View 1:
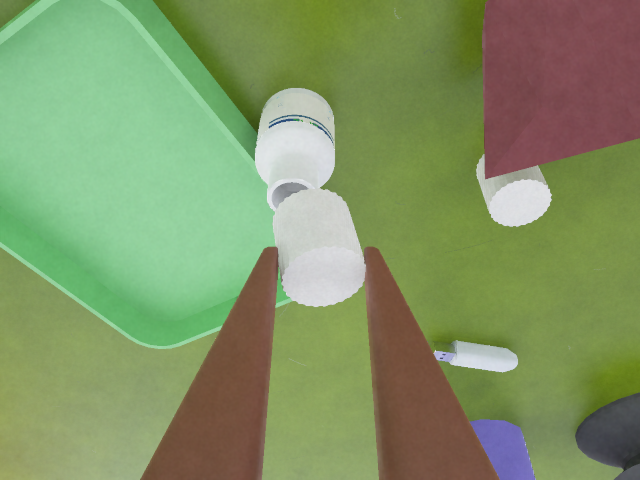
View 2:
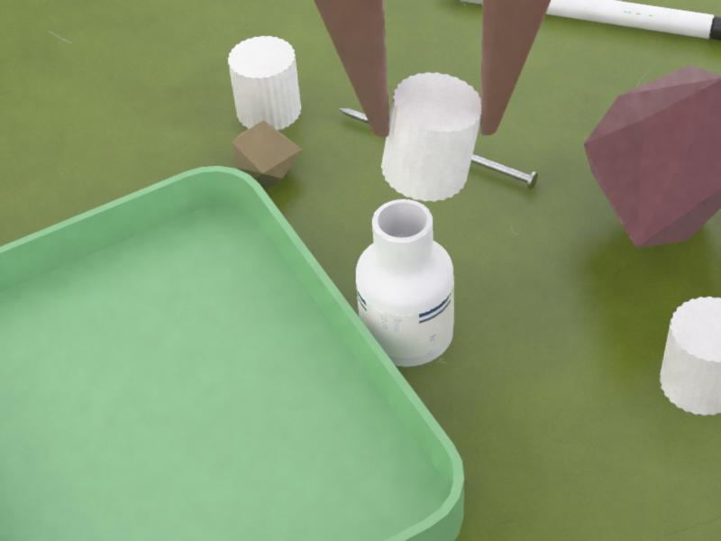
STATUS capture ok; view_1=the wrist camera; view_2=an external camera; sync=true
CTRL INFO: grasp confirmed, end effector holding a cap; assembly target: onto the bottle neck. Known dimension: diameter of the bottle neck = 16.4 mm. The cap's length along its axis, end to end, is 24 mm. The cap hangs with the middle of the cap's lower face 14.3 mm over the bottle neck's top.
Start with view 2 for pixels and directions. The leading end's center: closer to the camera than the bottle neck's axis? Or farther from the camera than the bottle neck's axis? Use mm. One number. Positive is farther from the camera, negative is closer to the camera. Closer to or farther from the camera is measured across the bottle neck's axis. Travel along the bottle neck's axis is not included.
+3.8
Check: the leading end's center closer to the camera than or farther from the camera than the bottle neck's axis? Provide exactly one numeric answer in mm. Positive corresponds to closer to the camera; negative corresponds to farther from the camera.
-3.8
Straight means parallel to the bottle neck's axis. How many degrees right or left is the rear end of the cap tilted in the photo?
9° right.
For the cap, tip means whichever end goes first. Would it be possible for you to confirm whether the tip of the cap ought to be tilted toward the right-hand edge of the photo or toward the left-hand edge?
It ought to be tilted toward the right-hand edge.
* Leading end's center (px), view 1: (311, 219)
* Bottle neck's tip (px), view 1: (292, 199)
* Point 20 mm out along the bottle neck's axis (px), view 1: (289, 242)
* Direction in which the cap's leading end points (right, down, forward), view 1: [-0.16, -0.68, 0.71]
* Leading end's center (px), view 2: (424, 170)
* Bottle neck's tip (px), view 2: (402, 219)
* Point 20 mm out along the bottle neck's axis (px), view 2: (400, 165)
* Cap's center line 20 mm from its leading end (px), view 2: (435, 113)
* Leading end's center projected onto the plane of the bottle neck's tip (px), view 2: (425, 209)
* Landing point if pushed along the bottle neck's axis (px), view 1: (311, 189)
